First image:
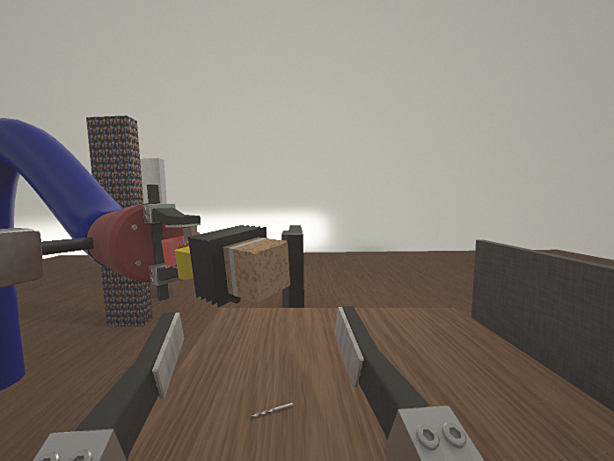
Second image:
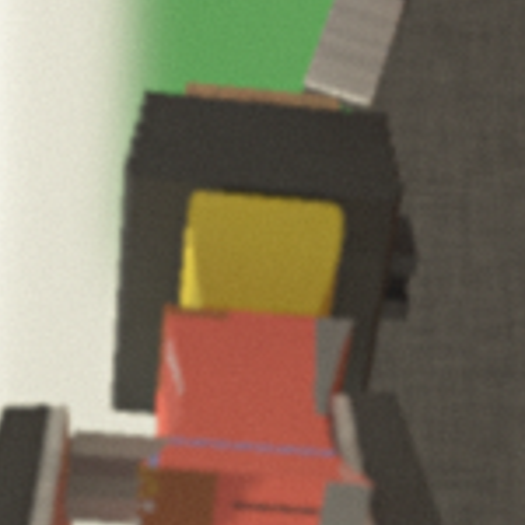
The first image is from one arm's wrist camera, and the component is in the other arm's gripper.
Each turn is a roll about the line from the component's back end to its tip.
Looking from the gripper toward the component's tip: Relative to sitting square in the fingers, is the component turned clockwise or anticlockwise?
Clockwise
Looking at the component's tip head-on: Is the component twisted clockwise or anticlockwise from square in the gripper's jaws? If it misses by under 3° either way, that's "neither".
Anticlockwise
